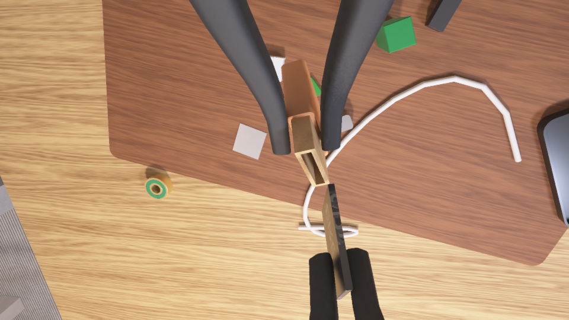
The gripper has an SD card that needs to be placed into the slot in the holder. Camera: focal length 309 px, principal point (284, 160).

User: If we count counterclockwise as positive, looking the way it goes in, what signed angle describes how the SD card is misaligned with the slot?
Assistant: -16°
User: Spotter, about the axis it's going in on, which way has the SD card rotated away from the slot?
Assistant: Clockwise
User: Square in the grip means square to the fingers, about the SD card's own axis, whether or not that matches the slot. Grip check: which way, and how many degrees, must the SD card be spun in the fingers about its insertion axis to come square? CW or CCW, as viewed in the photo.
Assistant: CCW 16°
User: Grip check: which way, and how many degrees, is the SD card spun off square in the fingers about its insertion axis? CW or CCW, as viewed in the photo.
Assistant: CW 16°
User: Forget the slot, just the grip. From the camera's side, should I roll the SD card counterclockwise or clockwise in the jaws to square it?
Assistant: counterclockwise
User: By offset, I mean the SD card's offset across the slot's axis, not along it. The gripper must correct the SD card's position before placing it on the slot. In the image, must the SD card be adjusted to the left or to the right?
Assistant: To the left
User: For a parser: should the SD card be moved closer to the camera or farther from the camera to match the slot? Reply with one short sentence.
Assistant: It should be moved closer to the camera.
